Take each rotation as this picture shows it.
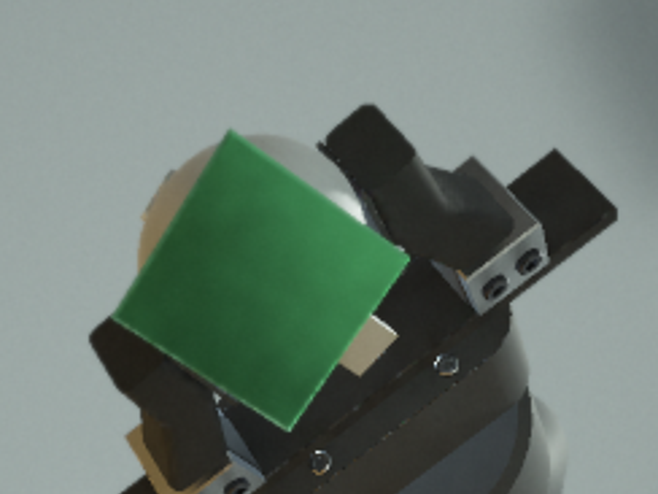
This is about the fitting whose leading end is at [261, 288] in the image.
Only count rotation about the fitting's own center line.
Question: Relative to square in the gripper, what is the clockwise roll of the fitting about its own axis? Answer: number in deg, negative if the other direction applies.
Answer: -17.3
